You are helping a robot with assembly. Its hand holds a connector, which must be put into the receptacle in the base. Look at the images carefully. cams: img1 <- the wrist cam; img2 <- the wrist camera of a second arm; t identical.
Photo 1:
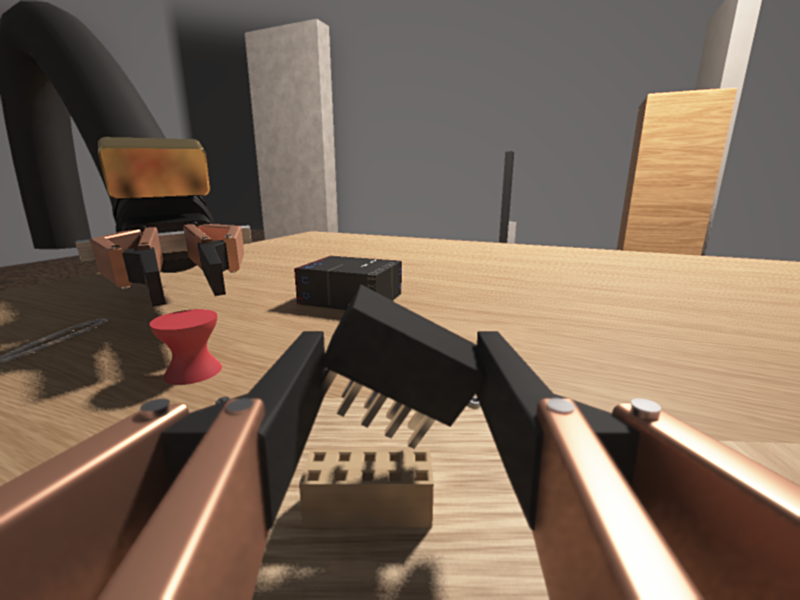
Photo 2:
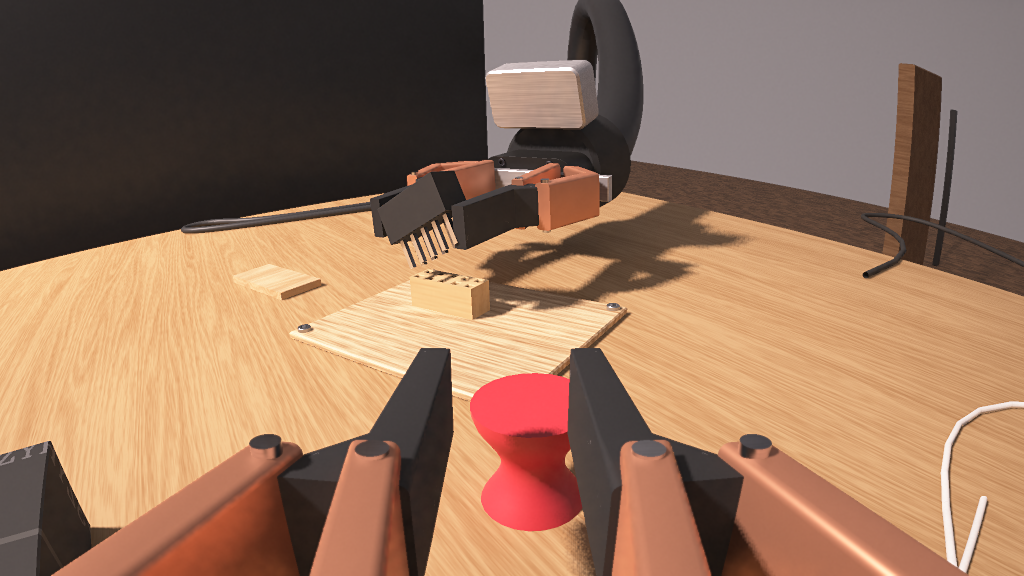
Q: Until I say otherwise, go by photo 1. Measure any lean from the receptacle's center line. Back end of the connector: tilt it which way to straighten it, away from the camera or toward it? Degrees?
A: Away from the camera, 9°
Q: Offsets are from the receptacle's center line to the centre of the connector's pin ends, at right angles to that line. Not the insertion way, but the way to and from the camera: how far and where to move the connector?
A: 6.0 mm closer to the camera
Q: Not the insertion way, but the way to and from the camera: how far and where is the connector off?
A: 6.0 mm too far from the camera
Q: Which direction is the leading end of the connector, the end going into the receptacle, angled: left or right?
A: left
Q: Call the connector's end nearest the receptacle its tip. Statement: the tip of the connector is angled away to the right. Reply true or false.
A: false
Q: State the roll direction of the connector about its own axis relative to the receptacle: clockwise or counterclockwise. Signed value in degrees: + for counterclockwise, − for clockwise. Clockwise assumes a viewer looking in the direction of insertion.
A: 0
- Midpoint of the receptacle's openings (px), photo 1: [368, 465]
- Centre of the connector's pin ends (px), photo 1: [366, 414]
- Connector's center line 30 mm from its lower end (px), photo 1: [414, 340]
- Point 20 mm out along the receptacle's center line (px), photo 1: [366, 408]
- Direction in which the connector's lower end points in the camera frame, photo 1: [-0.49, 0.81, 0.34]
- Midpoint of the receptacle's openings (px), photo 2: [448, 278]
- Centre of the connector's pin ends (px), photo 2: [440, 254]
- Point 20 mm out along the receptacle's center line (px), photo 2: [445, 239]
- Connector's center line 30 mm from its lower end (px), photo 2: [417, 198]
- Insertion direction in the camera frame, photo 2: [0.03, 0.94, 0.34]
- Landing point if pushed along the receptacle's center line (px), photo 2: [442, 282]
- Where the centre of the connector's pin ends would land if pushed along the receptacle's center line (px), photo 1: [367, 452]
